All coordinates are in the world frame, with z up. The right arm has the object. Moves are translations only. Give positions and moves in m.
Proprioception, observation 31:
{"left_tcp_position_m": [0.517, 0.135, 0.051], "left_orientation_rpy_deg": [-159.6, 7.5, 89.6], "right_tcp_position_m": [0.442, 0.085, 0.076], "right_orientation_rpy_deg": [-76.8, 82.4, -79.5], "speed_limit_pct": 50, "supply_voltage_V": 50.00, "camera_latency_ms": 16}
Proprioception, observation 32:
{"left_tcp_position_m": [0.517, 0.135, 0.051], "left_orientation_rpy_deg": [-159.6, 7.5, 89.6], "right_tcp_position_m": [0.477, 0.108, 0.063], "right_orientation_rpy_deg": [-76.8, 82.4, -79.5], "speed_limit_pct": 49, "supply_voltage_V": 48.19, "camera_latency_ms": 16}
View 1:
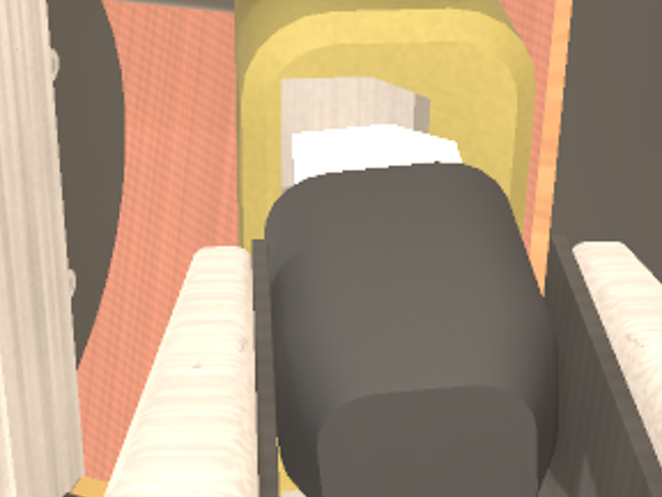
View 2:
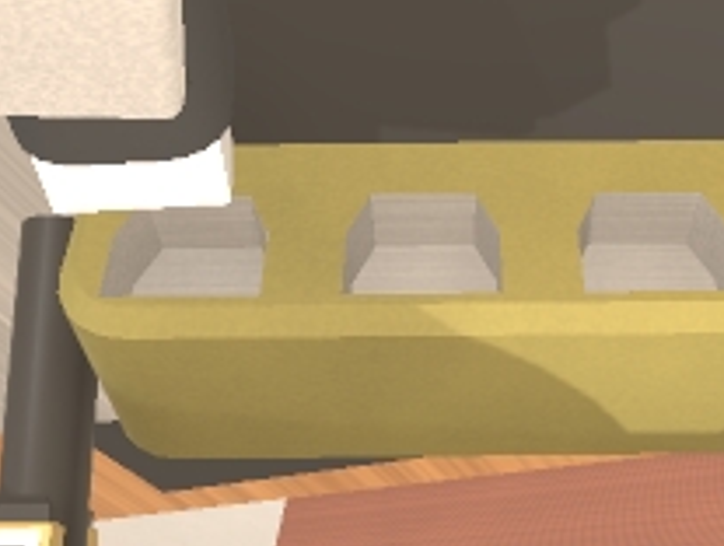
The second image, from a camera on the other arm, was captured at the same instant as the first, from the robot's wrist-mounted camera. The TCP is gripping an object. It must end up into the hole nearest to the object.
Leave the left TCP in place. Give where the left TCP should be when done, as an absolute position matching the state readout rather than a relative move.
[0.517, 0.135, 0.051]

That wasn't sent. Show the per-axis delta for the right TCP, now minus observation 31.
[0.035, 0.023, -0.013]

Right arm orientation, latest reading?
[-76.8, 82.4, -79.5]
